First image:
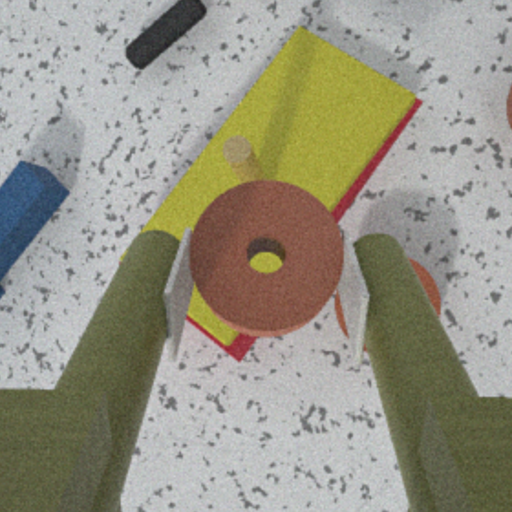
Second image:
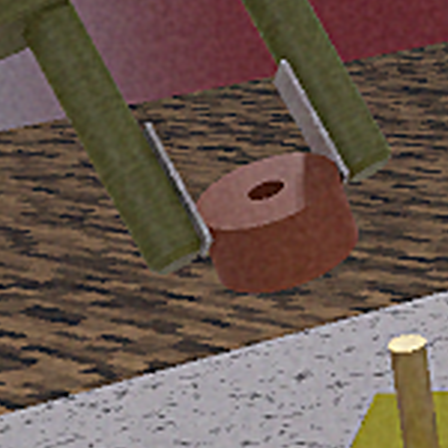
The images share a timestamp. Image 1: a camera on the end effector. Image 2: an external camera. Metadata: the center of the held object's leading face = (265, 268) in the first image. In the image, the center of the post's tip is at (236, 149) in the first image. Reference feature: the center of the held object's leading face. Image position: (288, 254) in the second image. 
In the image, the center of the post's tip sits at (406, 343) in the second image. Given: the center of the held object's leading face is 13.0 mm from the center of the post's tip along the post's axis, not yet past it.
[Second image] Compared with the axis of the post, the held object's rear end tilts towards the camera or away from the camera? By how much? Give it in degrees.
4° towards
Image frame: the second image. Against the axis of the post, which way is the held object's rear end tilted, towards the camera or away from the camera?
towards
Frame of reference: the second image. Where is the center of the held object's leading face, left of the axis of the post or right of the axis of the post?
left
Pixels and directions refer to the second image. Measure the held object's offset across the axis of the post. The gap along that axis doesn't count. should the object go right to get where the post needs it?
yes
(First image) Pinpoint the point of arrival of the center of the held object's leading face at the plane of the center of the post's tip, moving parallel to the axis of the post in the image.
(273, 277)
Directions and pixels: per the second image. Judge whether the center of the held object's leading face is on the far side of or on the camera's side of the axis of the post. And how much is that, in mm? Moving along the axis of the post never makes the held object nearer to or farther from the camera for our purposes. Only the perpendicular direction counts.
32.1 mm to the far side
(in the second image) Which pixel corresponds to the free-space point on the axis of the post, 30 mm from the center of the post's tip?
(389, 224)
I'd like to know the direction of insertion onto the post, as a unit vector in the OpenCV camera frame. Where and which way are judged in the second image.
[0.11, 0.92, 0.38]
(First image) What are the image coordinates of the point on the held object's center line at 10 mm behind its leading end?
(266, 260)
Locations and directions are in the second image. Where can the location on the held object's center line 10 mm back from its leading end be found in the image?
(275, 218)
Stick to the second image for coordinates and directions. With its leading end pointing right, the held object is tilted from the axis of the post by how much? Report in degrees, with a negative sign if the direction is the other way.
9
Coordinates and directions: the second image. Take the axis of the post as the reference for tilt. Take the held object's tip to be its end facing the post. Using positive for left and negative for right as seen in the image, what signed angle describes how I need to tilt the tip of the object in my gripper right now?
9°
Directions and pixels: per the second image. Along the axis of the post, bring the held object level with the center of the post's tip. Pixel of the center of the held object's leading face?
(296, 303)
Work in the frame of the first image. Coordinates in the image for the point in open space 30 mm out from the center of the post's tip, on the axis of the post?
(209, 101)
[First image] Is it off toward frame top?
No
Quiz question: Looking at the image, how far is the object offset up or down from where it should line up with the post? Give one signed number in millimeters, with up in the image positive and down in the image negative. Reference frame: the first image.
-38.7 mm
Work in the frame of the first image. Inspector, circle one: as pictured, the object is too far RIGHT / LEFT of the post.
Right
